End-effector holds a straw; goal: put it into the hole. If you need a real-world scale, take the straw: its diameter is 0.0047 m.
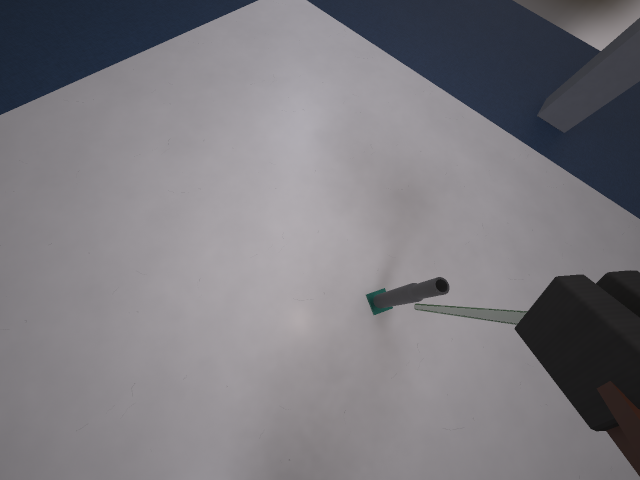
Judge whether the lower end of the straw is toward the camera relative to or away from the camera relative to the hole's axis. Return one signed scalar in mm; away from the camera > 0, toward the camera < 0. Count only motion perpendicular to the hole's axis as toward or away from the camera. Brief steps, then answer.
Tip at (417,306), hole at (441,285)
Gap along the axis ≈ 0.6 mm
Pushed straight in, it lands at (416,306)
Its miss has a component of 30.8 px toward the camera
Scale that way ≈ 1.19 px/mm
Offset = 30.8 / 1.19 = 25.9 mm
Final answer: -25.9
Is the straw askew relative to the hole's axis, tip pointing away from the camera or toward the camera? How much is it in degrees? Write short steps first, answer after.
Tip at (417,306)
50 mm back along its center line: (452,310)
If it were straight, that would be at (469,299)
The difference has a component of 17.9 px toward the camera
At about 1.67 px/mm, that's 17.9 / 1.67 = 10.7 mm
Its tail end leans asin(10.7 / 50) = 12° that way, so its tip points away from the camera
Final answer: Away, 12°
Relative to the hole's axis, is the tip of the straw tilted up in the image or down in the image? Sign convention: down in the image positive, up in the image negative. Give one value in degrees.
-4
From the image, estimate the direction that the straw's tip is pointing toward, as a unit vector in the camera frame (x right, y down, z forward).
[0.06, 0.24, 0.97]
